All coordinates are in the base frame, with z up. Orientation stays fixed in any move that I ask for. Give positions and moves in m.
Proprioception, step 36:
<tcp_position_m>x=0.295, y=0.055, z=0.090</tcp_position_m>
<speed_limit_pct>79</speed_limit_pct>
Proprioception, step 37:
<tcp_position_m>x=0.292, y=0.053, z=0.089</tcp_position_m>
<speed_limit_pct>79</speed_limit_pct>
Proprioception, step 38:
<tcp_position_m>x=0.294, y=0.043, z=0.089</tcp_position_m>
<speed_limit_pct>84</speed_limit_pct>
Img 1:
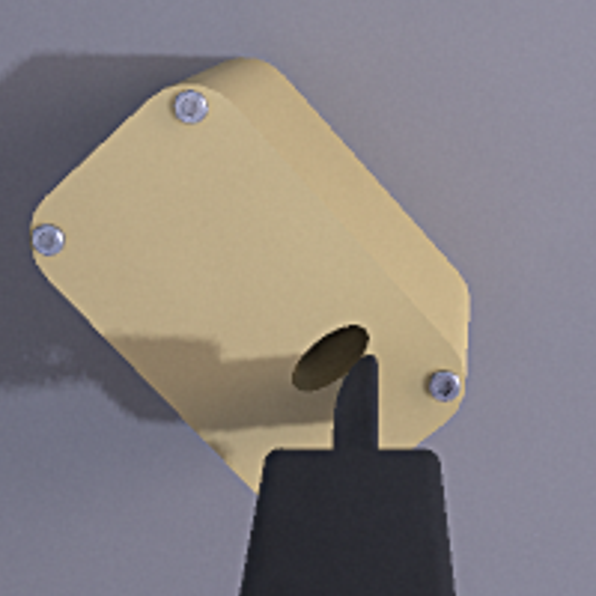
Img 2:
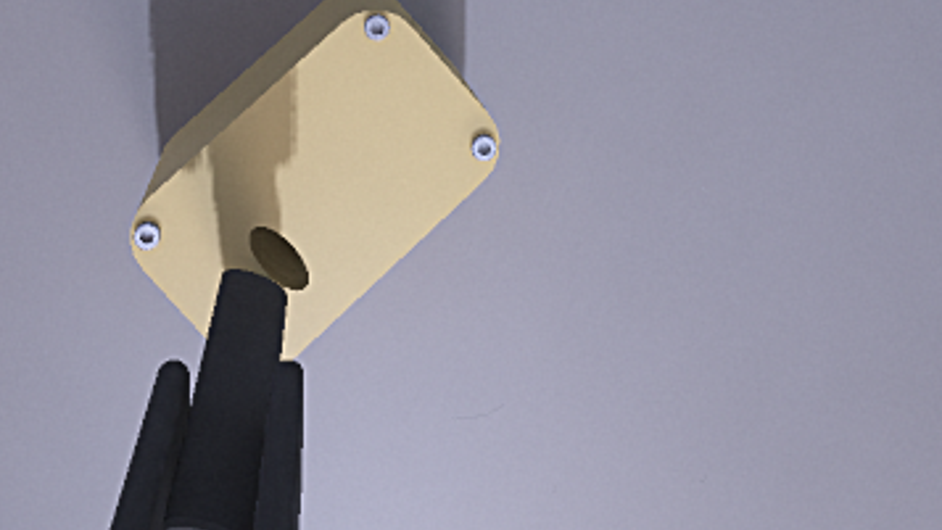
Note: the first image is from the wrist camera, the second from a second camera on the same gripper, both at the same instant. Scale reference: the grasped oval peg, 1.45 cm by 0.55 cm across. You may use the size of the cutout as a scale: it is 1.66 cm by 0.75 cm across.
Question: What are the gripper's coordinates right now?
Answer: x=0.294, y=0.043, z=0.089
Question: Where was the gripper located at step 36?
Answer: x=0.295, y=0.055, z=0.090
